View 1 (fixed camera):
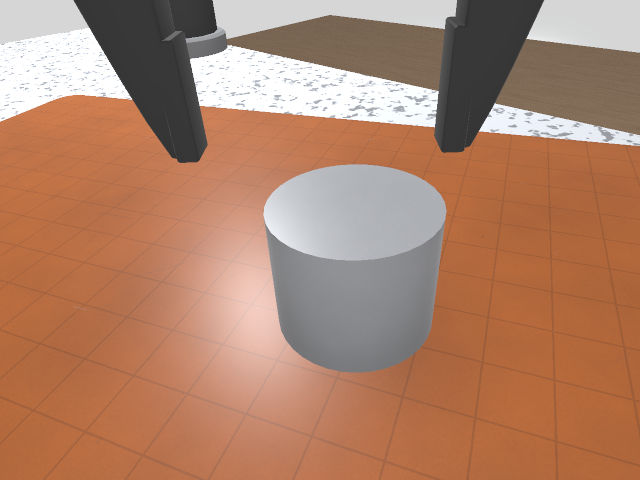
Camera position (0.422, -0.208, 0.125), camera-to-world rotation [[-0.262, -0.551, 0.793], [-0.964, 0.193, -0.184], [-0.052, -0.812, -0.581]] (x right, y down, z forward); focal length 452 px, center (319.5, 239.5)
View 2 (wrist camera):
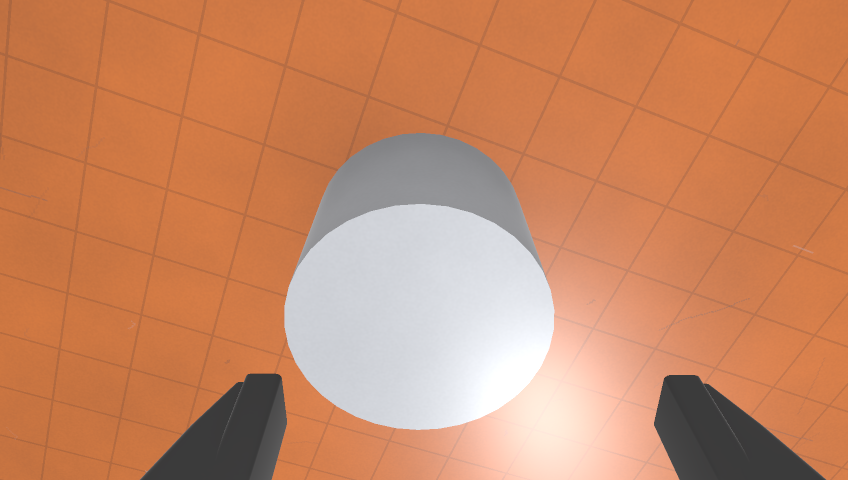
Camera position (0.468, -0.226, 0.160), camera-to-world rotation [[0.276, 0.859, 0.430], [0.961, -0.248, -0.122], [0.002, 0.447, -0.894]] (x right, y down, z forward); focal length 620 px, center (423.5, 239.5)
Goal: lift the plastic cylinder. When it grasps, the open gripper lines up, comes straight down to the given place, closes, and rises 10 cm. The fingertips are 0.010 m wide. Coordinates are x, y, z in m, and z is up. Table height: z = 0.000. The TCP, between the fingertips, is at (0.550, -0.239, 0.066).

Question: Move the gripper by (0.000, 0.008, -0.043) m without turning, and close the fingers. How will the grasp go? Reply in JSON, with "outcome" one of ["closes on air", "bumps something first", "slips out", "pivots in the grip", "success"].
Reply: {"outcome": "bumps something first"}

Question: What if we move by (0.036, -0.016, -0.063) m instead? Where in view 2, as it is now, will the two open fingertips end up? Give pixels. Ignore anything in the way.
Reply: (319, 359) and (551, 360)
